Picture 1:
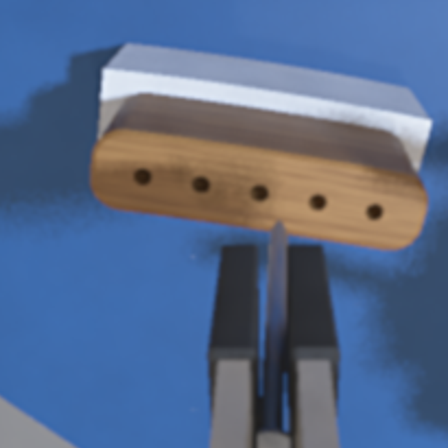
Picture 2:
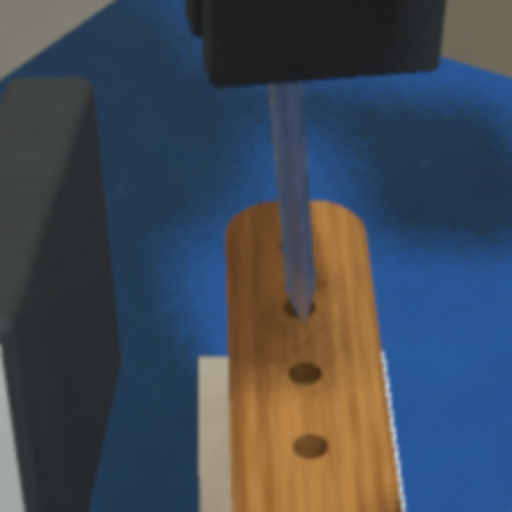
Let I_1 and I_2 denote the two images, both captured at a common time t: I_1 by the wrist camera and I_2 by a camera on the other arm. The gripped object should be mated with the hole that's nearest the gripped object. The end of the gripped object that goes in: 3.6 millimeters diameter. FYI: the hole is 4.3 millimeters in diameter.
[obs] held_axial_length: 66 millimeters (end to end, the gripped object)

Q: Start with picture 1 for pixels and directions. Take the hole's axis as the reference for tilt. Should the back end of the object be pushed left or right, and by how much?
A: Right, 2°
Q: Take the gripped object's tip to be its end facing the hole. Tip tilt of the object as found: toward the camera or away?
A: As found, the tip is tilted 3° toward the camera.
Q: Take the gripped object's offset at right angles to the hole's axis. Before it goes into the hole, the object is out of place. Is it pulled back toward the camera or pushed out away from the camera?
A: Pushed out
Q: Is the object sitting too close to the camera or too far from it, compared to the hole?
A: Too far
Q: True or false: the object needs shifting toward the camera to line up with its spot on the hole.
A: True
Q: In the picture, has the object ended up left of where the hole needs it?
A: No
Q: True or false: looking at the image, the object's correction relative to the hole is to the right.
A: False
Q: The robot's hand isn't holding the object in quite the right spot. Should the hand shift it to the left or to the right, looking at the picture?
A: It should shift it to the left.
